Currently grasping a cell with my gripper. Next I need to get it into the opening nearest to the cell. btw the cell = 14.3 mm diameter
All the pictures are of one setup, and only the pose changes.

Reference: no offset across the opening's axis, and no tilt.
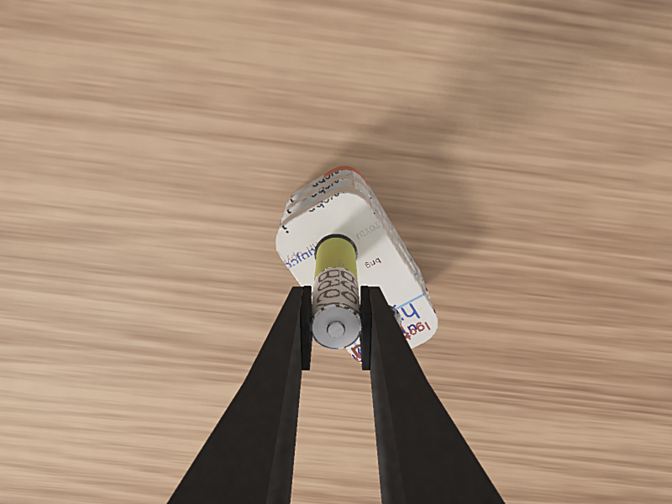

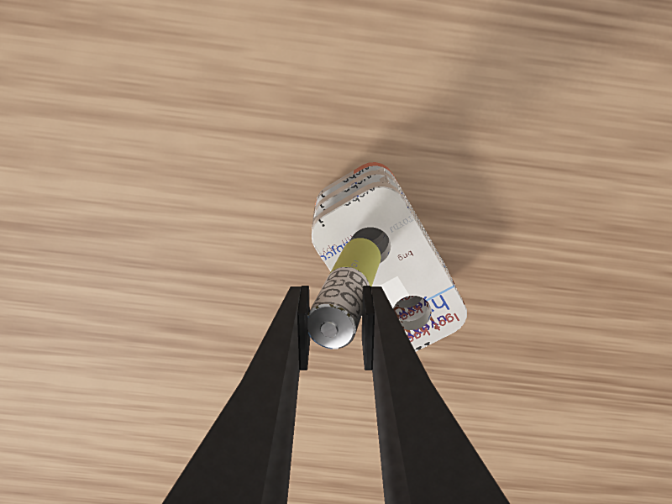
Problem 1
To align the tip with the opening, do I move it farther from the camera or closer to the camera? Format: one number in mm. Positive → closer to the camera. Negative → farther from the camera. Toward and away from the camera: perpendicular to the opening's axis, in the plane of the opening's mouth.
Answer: -0.6
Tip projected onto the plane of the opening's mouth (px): [360, 246]
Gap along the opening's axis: 8.6 mm

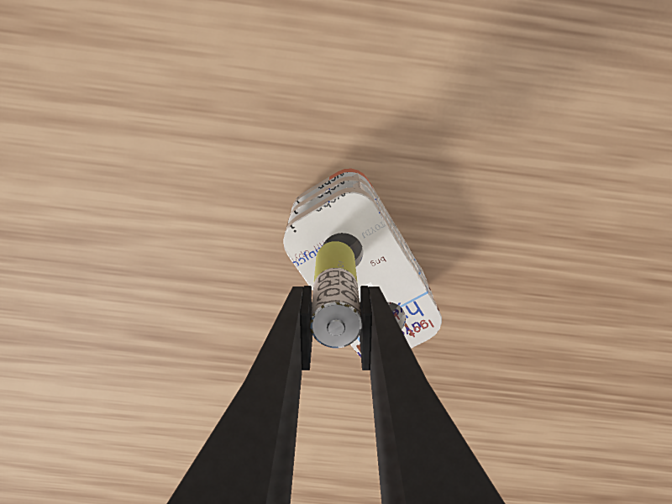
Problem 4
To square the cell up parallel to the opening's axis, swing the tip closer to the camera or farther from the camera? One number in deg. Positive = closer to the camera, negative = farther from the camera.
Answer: +1
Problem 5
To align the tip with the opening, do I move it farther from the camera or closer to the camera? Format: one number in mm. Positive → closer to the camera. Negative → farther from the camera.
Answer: +0.1
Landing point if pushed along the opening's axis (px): [335, 253]
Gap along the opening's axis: 6.0 mm

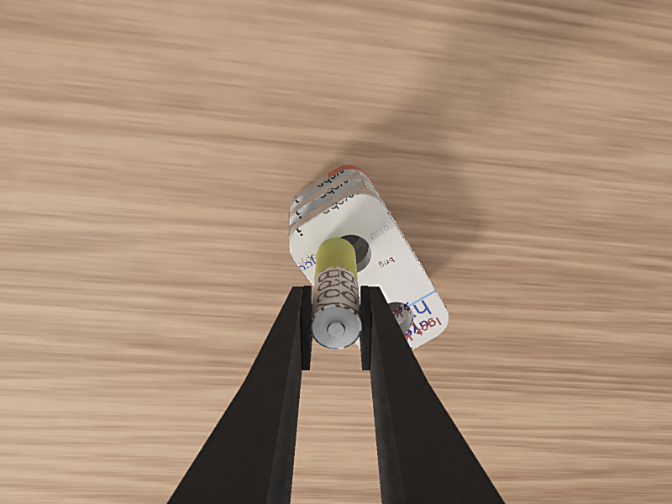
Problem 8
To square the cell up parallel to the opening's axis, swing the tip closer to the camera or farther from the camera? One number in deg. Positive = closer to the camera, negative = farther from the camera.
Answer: +2
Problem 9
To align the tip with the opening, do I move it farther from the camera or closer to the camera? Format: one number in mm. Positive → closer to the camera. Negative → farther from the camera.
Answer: -1.5
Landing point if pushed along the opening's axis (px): [335, 254]
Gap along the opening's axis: 0.7 mm

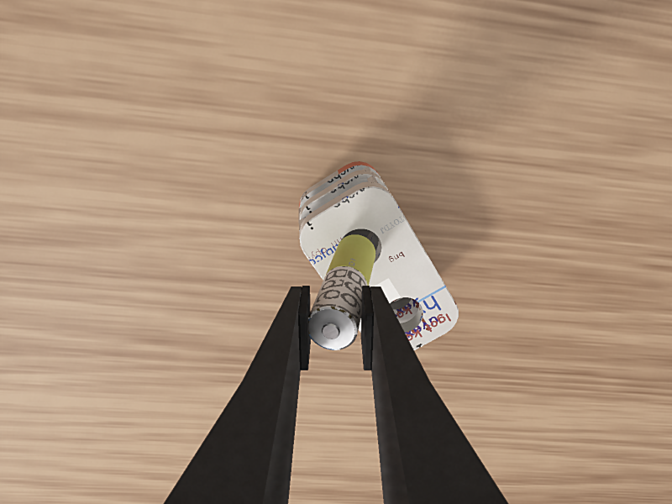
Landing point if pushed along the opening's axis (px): [355, 249]
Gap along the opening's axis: 2.7 mm

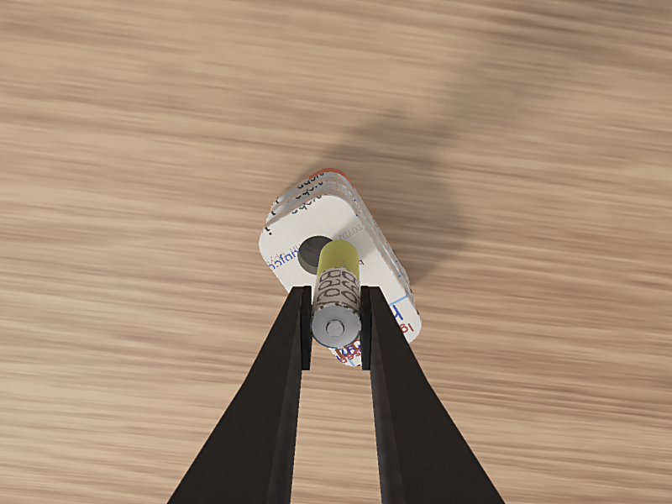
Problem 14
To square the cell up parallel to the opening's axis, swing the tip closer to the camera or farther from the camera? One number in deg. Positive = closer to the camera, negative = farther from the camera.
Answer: +1
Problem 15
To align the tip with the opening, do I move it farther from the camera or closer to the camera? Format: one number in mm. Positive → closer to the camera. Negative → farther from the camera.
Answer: -0.3
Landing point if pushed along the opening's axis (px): [339, 255]
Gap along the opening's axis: 1.8 mm

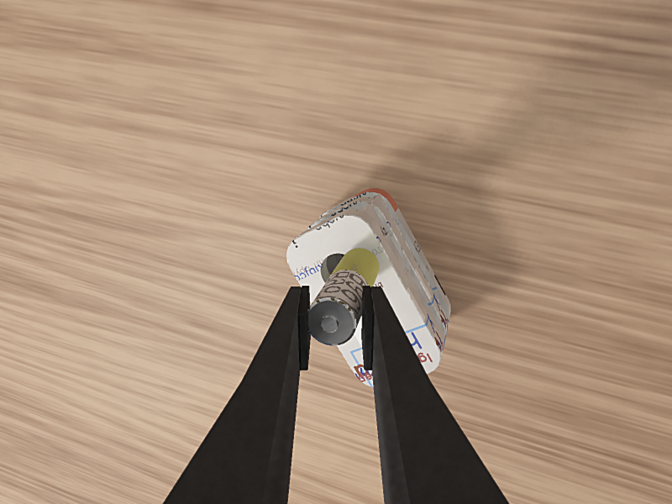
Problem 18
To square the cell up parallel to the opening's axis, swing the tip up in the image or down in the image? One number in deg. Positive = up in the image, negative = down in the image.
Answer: +5
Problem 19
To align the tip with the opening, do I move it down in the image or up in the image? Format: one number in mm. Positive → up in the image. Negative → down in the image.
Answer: -4.8
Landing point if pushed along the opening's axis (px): [361, 263]
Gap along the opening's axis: 2.3 mm

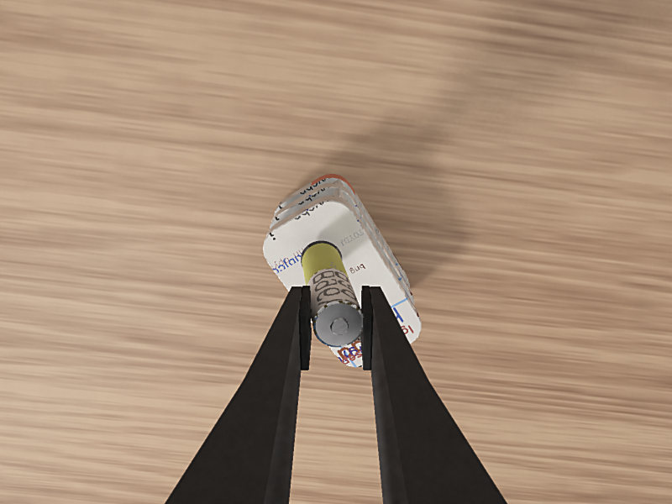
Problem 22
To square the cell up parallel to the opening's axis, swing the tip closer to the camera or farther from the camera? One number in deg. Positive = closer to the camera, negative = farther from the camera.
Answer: +4
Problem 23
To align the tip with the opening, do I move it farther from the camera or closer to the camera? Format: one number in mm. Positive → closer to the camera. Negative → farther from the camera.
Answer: -2.3
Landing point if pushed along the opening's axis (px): [321, 254]
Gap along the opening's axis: 6.4 mm
